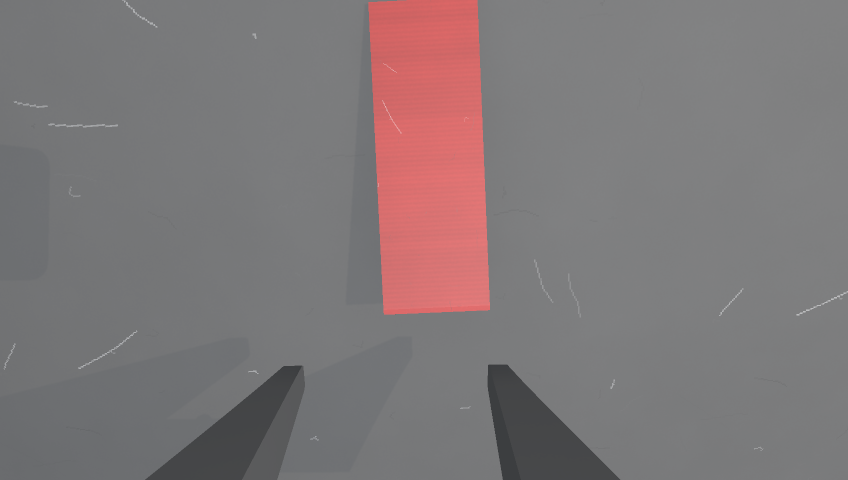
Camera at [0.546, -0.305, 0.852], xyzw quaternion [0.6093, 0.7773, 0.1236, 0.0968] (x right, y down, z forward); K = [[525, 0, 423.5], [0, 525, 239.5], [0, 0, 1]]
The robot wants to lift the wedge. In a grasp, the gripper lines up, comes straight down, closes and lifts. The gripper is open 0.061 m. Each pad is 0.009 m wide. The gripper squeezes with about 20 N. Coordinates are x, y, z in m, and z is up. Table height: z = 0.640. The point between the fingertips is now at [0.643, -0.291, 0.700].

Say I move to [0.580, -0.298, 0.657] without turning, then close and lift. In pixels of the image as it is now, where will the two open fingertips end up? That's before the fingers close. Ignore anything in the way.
[338, 167] and [501, 165]

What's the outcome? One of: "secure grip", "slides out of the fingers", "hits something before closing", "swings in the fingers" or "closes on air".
secure grip

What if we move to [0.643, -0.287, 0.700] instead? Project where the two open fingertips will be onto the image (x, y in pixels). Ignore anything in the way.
[316, 378] and [499, 377]

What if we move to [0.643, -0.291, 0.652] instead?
[328, 312] and [474, 311]

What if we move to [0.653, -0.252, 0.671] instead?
[413, 377] and [567, 376]

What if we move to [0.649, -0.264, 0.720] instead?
[372, 449] and [572, 447]
